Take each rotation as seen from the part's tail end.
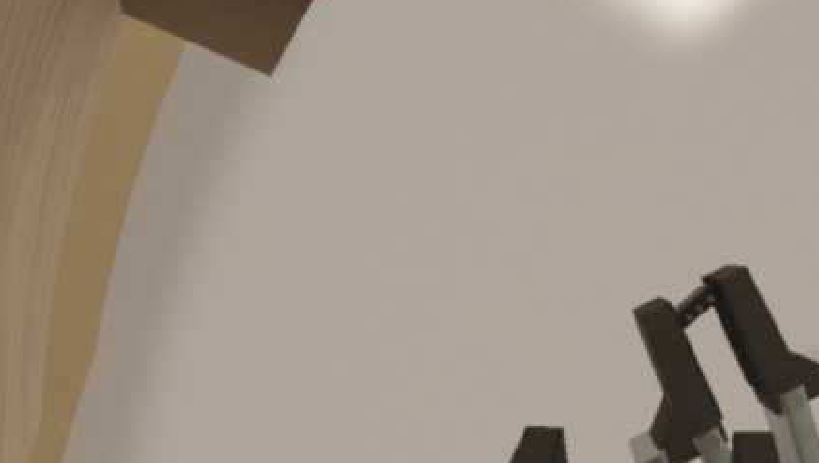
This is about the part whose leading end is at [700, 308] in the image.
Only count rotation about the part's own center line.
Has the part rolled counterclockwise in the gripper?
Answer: No
